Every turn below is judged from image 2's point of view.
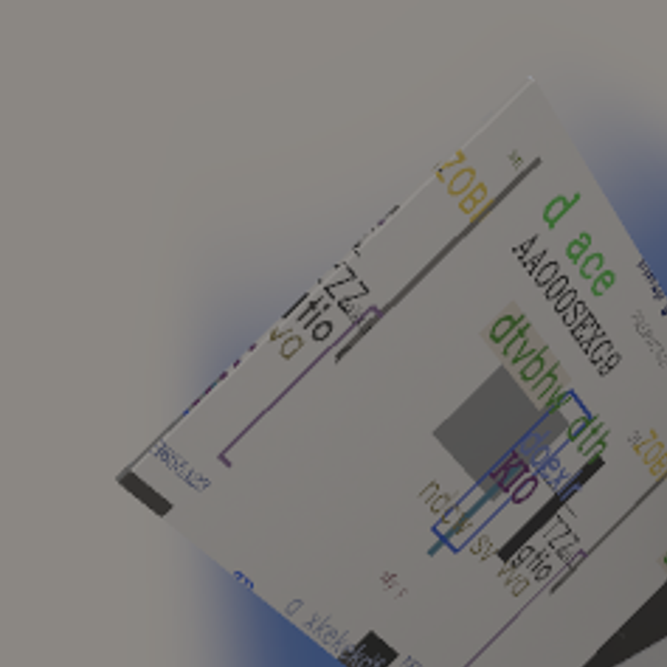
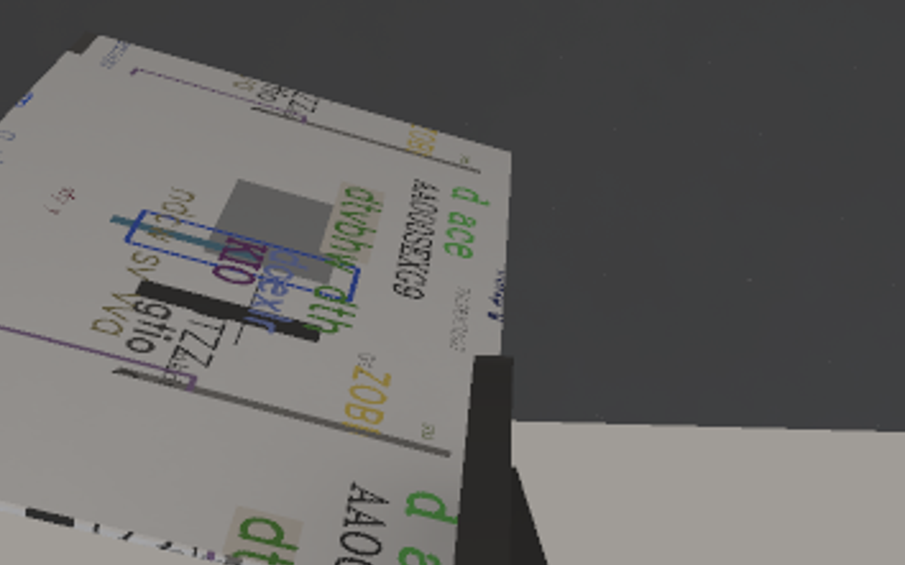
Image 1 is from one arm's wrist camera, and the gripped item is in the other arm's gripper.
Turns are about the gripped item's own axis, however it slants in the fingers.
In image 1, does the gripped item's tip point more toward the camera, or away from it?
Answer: Toward
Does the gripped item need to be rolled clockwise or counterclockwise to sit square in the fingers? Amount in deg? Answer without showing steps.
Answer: 15° counterclockwise
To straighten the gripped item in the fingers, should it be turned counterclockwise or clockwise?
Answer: Counterclockwise
